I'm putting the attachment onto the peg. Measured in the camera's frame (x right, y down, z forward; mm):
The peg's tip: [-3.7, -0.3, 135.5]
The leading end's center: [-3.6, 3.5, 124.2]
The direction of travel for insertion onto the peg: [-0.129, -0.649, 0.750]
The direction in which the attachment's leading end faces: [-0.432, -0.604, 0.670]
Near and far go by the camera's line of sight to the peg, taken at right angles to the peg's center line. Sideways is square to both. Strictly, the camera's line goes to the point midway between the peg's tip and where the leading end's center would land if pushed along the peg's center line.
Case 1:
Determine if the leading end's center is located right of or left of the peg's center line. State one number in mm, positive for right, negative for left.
-0.8

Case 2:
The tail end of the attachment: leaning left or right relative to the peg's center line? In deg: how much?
Right, 18°

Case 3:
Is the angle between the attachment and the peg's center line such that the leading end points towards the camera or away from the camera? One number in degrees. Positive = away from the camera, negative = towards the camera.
-3

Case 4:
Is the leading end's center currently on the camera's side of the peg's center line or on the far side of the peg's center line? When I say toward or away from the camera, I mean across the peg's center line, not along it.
Camera's side
